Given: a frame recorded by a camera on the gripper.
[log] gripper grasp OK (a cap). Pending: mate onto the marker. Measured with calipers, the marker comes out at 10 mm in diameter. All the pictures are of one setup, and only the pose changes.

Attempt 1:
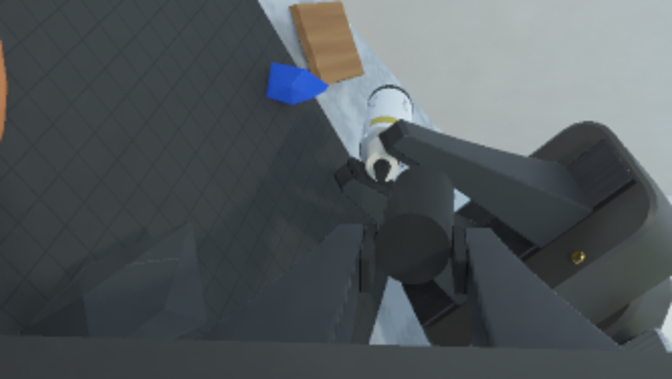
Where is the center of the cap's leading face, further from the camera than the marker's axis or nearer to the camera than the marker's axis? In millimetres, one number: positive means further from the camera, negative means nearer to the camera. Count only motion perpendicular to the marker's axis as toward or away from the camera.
-8

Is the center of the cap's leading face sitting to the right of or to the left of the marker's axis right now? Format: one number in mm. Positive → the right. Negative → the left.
11

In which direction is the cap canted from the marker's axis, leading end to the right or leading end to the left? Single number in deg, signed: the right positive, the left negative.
4

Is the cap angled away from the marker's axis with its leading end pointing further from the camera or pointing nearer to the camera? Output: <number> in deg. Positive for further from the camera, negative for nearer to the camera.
6

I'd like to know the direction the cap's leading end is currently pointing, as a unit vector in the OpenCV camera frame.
[0.05, -0.39, 0.92]

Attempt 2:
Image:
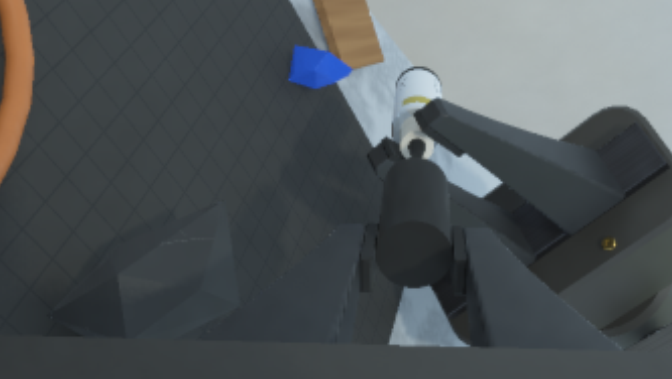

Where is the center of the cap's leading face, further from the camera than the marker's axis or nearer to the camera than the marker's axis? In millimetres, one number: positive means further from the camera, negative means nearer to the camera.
-2

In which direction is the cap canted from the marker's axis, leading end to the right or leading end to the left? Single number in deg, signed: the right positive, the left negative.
0

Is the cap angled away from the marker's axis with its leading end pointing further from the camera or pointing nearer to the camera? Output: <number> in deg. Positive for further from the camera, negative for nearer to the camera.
0

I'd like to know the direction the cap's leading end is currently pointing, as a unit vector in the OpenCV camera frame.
[-0.01, -0.49, 0.87]

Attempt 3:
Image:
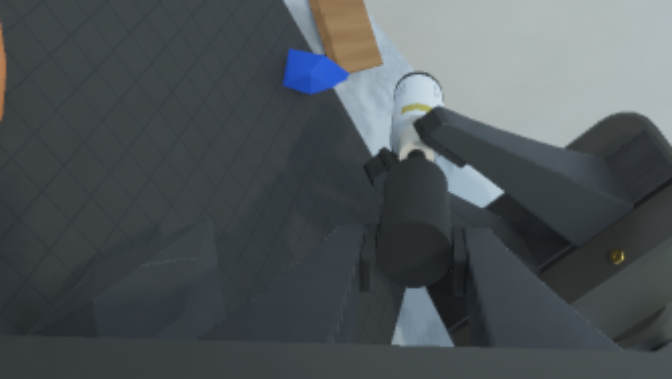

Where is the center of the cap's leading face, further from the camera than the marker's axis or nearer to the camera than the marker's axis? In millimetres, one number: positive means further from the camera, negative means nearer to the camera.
0

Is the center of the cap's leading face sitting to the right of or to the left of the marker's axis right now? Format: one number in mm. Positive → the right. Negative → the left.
0

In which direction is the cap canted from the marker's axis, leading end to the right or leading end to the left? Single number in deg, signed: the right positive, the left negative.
0

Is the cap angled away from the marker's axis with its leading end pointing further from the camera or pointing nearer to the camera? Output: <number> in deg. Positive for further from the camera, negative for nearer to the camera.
0

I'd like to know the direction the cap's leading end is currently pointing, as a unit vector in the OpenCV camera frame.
[-0.01, -0.49, 0.87]

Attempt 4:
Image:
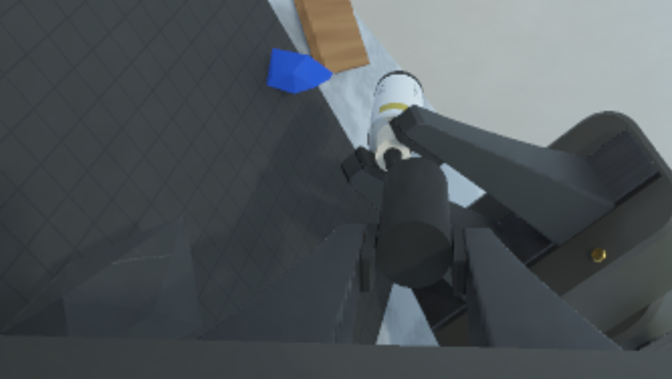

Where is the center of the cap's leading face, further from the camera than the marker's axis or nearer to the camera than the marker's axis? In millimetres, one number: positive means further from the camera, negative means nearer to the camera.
-1

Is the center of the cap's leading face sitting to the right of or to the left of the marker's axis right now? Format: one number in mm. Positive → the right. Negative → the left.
6

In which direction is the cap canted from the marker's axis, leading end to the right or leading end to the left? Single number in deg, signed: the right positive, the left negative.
0

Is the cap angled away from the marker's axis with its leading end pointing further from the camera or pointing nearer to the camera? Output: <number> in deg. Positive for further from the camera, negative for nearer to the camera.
0

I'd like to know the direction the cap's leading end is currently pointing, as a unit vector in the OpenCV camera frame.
[-0.01, -0.49, 0.87]

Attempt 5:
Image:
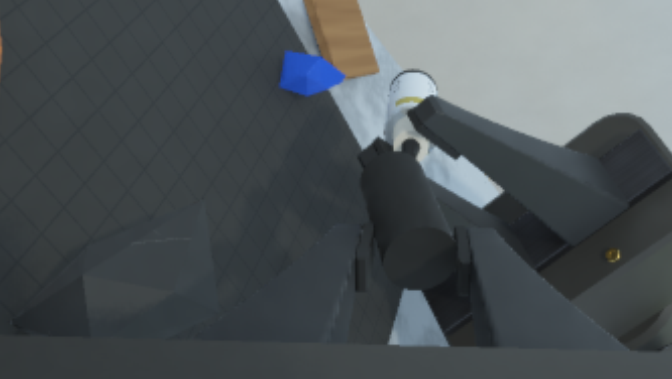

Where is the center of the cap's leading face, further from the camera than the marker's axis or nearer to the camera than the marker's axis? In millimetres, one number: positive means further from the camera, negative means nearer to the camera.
1

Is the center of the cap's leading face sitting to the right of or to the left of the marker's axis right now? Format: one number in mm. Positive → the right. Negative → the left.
-4

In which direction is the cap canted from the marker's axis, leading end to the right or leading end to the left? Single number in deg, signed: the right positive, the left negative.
-13

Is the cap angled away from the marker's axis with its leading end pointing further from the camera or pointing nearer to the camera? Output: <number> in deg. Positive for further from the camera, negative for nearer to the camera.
-6

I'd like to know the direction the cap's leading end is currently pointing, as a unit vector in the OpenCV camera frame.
[-0.21, -0.56, 0.80]

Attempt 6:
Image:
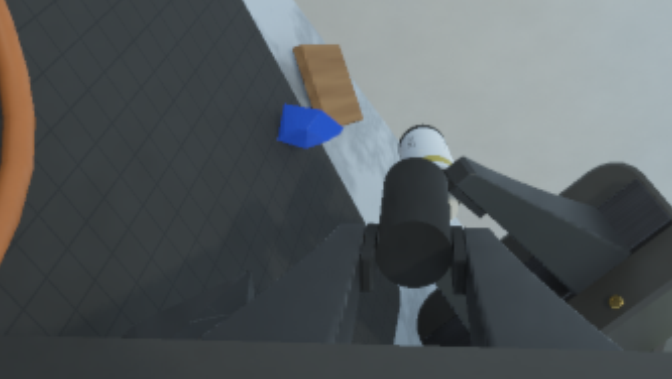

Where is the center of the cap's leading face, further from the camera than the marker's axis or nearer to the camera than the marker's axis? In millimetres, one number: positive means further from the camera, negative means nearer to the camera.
-12

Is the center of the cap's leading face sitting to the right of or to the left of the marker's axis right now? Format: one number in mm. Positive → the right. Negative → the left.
-5

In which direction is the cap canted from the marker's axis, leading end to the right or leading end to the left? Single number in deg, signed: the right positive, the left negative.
6

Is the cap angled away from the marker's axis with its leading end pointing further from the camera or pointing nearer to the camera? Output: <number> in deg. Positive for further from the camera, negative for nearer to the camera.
-3

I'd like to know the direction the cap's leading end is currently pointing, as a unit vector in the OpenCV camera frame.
[-0.01, -0.49, 0.87]

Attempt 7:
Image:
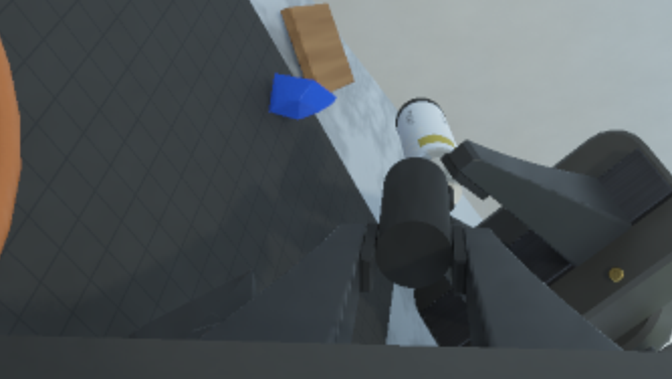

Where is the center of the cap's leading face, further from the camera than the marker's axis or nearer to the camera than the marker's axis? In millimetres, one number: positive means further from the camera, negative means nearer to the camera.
-8

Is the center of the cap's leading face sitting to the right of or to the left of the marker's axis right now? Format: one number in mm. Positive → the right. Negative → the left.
-6

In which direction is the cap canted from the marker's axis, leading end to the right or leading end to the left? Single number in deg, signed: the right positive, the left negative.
6

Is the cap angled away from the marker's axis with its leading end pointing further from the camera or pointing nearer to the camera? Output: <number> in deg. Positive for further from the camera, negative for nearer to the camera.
2

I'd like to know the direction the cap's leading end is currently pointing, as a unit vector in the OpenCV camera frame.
[-0.01, -0.49, 0.87]

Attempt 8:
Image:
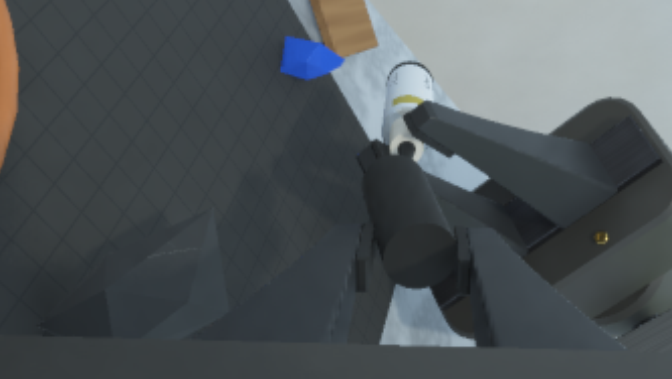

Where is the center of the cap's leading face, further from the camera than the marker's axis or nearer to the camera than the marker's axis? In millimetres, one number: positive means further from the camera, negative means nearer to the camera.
-4

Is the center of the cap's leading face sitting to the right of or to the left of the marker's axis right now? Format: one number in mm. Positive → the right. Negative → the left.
-3

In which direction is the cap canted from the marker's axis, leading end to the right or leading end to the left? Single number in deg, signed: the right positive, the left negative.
-11

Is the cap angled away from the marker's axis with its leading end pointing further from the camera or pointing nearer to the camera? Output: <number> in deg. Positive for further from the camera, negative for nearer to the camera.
1

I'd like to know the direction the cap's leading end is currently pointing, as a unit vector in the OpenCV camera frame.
[-0.20, -0.51, 0.83]
